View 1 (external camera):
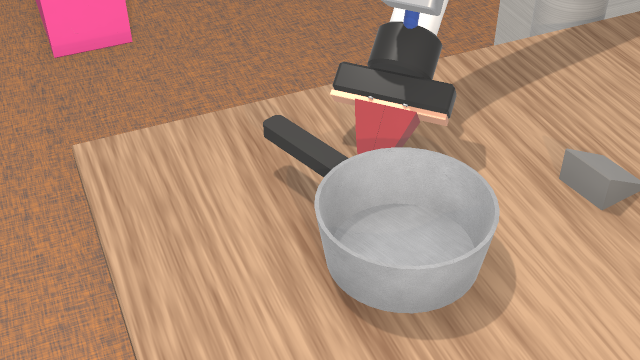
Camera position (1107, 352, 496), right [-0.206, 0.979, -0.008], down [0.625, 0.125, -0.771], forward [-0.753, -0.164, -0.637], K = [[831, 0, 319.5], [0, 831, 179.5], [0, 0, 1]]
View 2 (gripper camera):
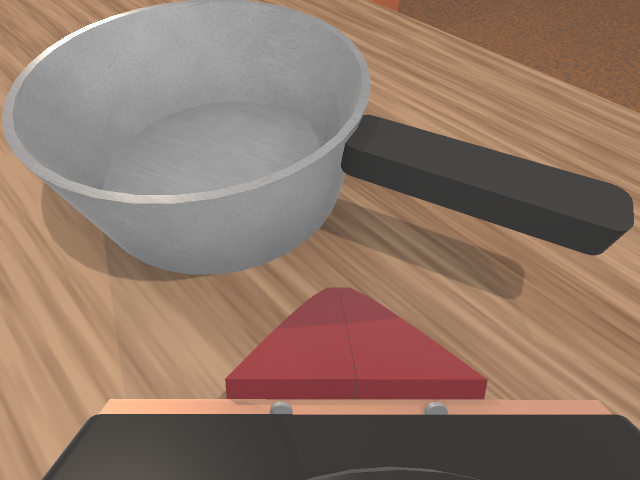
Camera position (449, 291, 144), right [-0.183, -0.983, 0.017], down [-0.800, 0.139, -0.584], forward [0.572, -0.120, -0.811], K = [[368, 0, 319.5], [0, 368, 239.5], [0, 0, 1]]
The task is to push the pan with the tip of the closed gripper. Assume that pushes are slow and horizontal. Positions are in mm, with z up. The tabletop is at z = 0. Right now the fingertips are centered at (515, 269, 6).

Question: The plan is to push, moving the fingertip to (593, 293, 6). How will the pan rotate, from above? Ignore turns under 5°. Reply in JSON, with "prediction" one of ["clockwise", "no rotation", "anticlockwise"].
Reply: {"prediction": "anticlockwise"}
